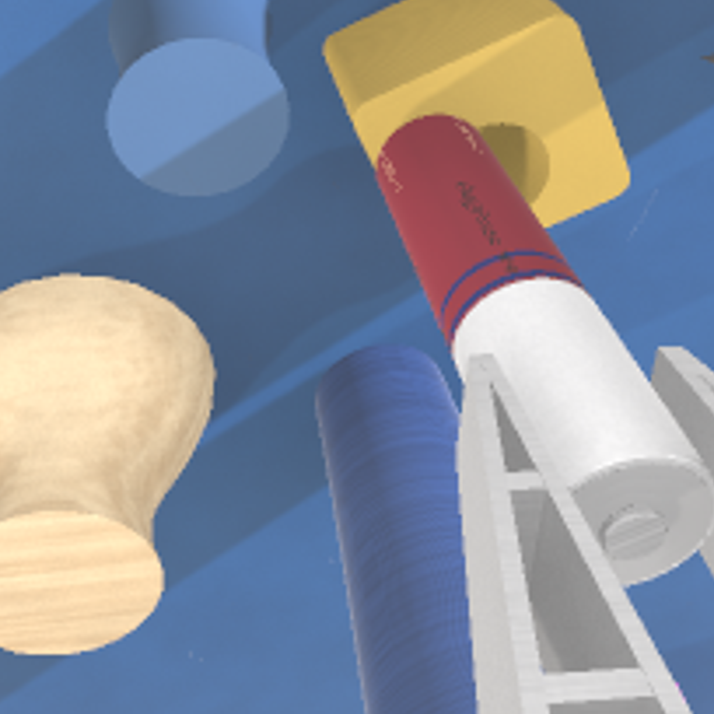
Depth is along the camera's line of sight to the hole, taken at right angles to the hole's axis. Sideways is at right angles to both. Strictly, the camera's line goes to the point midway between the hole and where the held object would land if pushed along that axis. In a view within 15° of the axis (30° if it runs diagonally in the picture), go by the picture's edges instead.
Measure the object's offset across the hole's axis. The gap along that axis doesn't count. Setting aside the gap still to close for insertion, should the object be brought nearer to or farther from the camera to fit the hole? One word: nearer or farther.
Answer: farther

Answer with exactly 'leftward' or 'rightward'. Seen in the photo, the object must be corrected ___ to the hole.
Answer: rightward

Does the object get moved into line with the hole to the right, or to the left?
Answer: right
